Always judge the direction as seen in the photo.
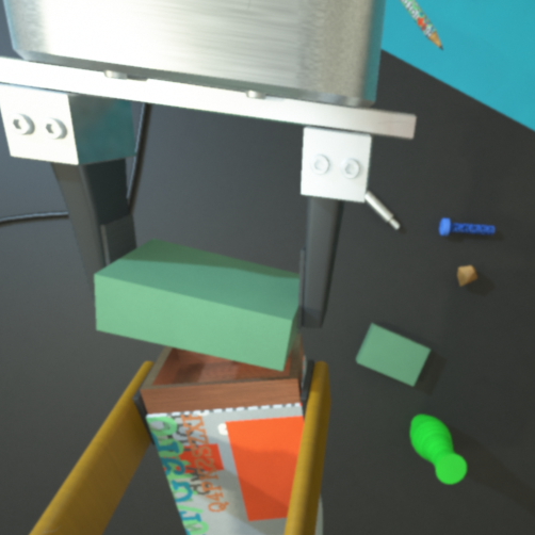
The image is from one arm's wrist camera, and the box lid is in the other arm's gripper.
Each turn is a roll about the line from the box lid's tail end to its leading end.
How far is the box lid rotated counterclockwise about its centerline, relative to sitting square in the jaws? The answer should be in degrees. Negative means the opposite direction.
0.3
